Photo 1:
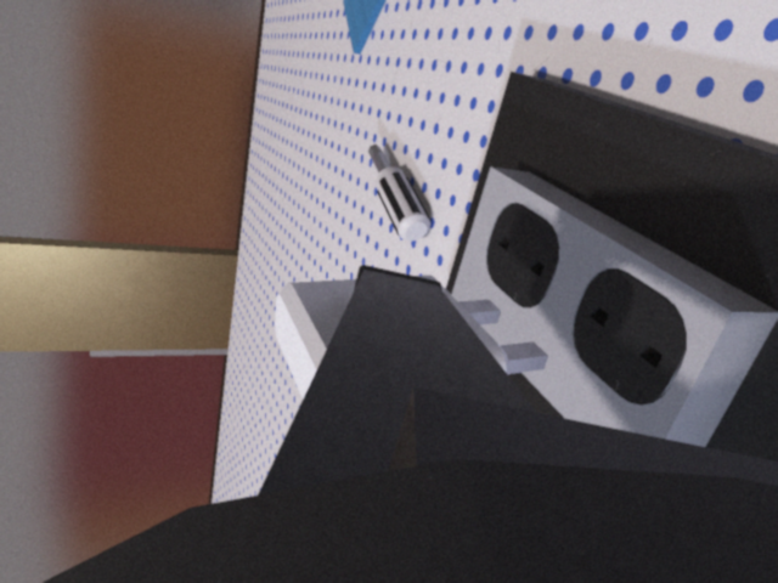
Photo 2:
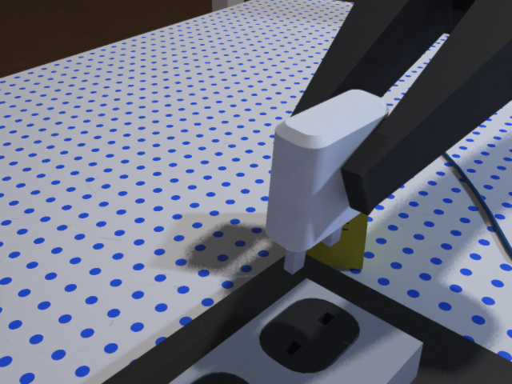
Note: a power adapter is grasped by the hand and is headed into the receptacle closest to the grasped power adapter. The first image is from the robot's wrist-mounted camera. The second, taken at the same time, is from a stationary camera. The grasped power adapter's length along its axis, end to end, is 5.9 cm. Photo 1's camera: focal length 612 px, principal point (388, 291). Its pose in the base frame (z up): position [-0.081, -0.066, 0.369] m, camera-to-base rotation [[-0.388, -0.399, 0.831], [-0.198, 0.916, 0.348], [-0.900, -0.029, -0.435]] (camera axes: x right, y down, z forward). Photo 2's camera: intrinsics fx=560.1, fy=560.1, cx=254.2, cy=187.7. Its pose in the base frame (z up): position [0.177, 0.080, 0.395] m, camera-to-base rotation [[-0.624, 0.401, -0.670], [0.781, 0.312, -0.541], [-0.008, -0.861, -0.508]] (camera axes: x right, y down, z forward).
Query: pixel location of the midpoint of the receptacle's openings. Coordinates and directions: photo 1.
(623, 334)

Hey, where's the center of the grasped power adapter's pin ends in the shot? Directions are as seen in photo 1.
(516, 331)

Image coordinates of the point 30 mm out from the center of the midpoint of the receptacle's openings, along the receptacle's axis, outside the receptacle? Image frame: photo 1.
(541, 334)

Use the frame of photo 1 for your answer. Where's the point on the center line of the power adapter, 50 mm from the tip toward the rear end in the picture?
(334, 350)

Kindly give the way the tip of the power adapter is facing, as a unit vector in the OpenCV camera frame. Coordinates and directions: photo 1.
[0.92, -0.06, 0.39]

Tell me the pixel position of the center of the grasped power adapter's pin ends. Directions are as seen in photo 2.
(312, 254)

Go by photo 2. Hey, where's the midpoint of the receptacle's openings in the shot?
(309, 332)

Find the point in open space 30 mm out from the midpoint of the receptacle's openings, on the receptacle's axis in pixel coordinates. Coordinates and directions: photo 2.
(313, 274)

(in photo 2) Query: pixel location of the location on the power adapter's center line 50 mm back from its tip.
(332, 136)

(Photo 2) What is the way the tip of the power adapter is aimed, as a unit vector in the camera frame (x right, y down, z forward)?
[-0.07, 0.82, 0.56]

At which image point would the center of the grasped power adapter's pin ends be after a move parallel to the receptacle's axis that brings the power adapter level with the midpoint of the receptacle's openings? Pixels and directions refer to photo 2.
(308, 331)

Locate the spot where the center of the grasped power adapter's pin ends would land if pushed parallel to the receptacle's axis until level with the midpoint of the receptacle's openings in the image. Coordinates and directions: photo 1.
(625, 331)

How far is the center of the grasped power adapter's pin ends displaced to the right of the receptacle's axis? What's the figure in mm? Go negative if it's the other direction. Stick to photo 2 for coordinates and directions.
-0.6

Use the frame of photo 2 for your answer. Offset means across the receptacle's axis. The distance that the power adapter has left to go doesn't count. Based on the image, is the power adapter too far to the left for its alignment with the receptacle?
Yes

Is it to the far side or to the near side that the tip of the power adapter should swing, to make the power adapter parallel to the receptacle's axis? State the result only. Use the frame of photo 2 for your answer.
Near side

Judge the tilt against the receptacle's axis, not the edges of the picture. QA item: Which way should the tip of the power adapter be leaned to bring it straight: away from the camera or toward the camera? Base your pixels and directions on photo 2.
The tip should be leaned 3.2° toward the camera.

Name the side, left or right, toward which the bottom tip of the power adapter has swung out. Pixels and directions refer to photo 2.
left

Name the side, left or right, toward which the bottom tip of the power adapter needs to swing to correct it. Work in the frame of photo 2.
right

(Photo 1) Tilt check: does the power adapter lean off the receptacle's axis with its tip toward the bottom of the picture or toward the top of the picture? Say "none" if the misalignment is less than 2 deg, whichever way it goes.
Up
